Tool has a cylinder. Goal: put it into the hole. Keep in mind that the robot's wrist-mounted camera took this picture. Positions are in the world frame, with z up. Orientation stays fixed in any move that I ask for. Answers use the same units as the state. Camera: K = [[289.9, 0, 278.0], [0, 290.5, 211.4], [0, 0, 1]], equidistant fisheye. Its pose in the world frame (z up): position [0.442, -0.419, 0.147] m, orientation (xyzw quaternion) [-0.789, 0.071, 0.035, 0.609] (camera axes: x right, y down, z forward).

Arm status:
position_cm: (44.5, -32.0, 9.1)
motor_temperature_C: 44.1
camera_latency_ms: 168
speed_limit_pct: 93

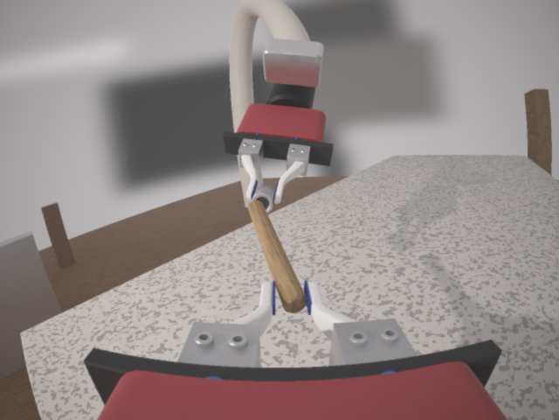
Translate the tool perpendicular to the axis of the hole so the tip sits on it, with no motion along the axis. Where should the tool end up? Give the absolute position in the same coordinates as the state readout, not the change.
(44.7, -32.0, 8.6)
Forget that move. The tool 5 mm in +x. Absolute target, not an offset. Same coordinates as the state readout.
(45.0, -32.0, 9.1)
